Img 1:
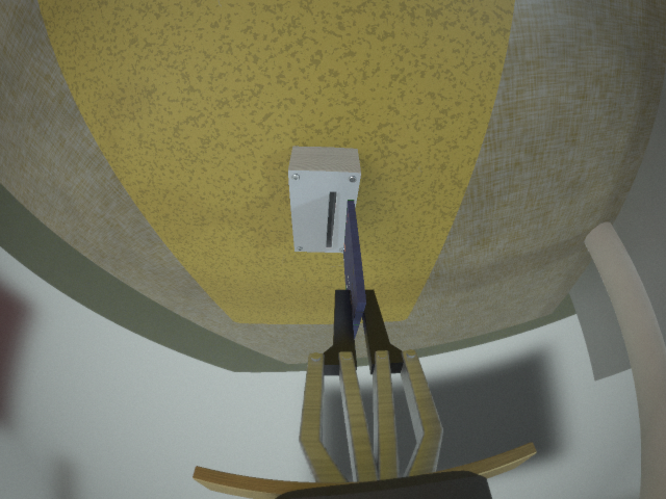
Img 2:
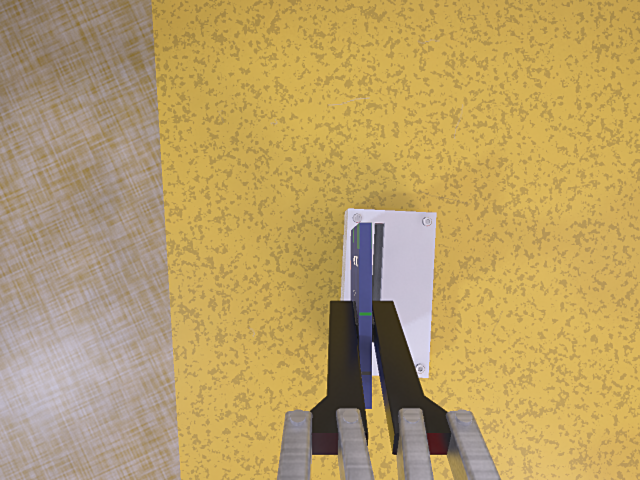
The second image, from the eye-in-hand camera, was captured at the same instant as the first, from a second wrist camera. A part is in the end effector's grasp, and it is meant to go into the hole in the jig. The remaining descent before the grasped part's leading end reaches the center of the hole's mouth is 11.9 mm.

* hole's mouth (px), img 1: (330, 223)
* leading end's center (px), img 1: (348, 230)
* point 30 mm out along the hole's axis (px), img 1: (330, 251)
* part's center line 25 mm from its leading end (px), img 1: (350, 255)
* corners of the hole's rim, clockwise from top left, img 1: (329, 192), (336, 192), (331, 247), (326, 247)
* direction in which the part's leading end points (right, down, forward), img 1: [-0.03, -0.82, 0.57]
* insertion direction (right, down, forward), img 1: [0.00, -0.81, 0.59]
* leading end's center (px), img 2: (354, 292)
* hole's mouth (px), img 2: (376, 282)
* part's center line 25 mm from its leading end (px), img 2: (357, 298)
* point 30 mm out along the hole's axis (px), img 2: (384, 288)
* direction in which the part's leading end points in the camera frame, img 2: [0.03, 0.02, 1.00]
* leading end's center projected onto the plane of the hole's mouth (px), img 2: (352, 290)
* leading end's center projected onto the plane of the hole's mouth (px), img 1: (347, 219)
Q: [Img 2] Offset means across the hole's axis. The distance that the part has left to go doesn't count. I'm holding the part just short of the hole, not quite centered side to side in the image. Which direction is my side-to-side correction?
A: Rightward.
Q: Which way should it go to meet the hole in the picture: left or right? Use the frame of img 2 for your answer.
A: Right
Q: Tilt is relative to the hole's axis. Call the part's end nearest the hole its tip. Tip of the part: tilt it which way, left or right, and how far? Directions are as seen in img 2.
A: 2° to the left
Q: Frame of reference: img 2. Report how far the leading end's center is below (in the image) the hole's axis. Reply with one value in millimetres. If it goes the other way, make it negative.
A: +4.6
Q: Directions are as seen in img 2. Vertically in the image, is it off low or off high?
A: Low
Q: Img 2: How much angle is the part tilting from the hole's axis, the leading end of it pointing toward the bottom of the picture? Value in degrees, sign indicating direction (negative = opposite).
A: +1
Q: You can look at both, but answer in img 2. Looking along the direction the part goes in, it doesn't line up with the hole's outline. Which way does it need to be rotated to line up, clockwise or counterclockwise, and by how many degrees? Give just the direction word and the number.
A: clockwise 3
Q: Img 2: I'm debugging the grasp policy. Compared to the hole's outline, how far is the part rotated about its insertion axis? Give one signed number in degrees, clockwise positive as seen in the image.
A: -3°
